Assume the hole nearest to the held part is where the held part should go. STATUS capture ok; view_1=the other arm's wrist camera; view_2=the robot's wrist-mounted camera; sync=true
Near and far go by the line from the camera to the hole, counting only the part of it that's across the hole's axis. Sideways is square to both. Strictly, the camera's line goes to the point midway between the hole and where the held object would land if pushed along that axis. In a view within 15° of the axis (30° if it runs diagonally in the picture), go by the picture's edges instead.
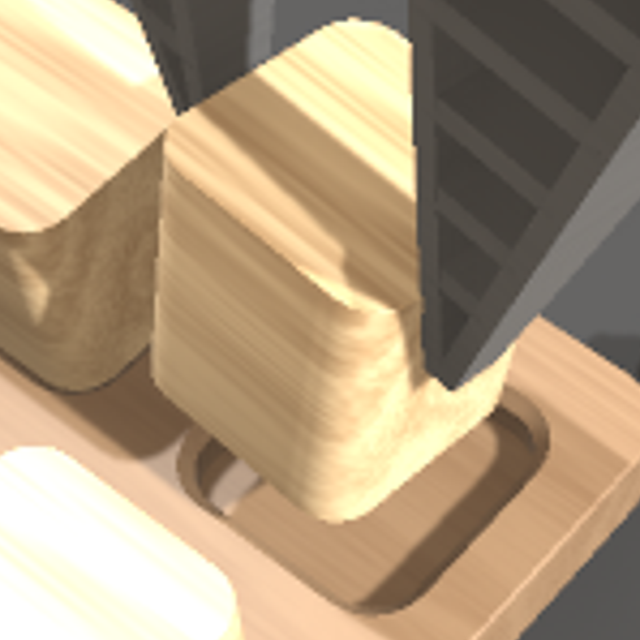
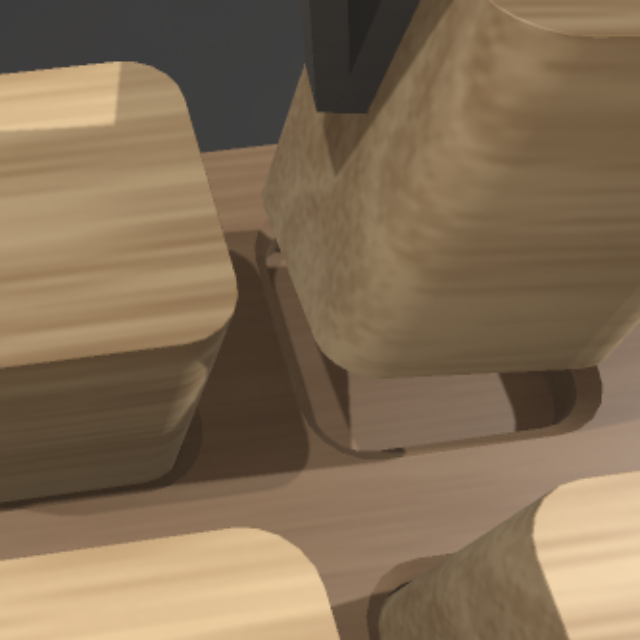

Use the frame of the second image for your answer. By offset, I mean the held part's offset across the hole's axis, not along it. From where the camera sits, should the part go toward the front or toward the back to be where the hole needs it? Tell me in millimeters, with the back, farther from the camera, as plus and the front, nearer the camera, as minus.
+4 mm
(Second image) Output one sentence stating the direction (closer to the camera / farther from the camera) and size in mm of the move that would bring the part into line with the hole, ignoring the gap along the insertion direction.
Move it 4 mm farther from the camera.
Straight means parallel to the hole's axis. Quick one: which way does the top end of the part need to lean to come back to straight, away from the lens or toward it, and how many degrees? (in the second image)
Toward the lens, 11°
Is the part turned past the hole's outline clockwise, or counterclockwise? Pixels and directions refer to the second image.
clockwise
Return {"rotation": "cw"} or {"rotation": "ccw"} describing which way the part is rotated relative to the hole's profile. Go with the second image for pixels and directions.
{"rotation": "cw"}
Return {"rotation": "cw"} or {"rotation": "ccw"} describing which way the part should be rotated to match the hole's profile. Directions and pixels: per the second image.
{"rotation": "ccw"}
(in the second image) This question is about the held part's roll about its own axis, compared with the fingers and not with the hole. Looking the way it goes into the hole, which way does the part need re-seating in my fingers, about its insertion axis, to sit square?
Clockwise
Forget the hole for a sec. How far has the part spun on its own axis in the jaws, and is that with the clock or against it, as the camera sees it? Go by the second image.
6 degrees against the clock
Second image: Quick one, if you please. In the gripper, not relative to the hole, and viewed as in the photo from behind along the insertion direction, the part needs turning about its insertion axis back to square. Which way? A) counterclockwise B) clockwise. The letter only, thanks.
B
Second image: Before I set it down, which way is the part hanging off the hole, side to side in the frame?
Left
